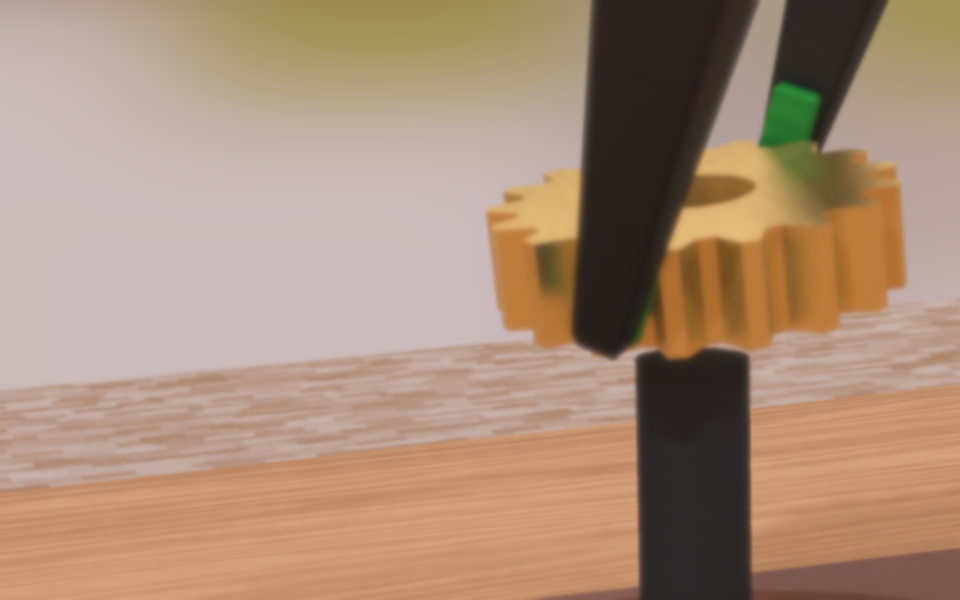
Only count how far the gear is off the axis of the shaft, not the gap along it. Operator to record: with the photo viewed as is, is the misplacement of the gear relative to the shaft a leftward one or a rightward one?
Rightward
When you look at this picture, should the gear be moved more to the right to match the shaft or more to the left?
left
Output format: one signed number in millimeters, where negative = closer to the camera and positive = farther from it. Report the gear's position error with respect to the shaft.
3
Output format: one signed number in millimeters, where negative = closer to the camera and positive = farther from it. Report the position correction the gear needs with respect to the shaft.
-3
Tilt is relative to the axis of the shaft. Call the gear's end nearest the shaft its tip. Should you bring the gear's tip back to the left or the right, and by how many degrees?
The left, 4°
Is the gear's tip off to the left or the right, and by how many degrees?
The right, 4°
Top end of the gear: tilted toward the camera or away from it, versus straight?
Toward
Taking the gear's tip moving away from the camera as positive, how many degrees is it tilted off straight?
8°
